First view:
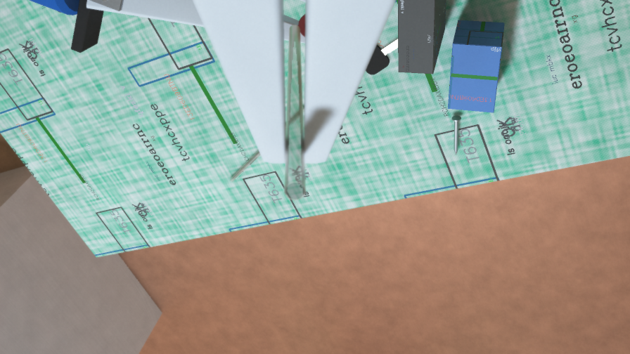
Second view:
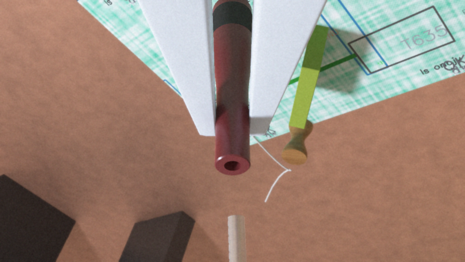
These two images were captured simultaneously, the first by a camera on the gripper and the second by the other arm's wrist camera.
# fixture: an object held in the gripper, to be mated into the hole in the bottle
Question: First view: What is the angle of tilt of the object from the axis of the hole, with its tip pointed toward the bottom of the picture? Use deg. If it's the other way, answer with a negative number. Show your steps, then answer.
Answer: Tip at (294, 30)
50 mm back along its center line: (294, 63)
If it were straight, that would be at (266, 57)
The difference has a component of 5.0 px toward the bottom of the picture
At about 2.67 px/mm, that's 5.0 / 2.67 = 1.9 mm
Its tail end leans asin(1.9 / 50) = 2° that way, so its tip points toward the top of the picture
So: -2
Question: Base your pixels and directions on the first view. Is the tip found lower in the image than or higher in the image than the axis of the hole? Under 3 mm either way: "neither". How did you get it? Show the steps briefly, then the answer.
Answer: Tip at (294, 30), hole at (310, 26)
Gap along the axis ≈ 21.0 mm
Pushed straight in, it lands at (304, 21)
Its miss has a component of 4.8 px toward the top of the picture
Scale that way ≈ 2.17 px/mm
Offset = 4.8 / 2.17 = 2.2 mm
So: neither
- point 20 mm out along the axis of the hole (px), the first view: (302, 35)
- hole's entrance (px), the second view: (232, 165)
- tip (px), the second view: (236, 217)
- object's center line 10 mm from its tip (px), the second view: (237, 251)
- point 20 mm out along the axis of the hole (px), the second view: (232, 220)
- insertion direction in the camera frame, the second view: [0.00, -0.78, 0.63]
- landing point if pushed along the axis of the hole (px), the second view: (235, 159)
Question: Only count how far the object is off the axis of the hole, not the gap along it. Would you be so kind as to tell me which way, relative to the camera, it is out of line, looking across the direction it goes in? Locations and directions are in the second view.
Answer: Toward the camera
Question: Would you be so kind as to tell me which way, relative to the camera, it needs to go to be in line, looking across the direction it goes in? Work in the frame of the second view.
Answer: Away from the camera
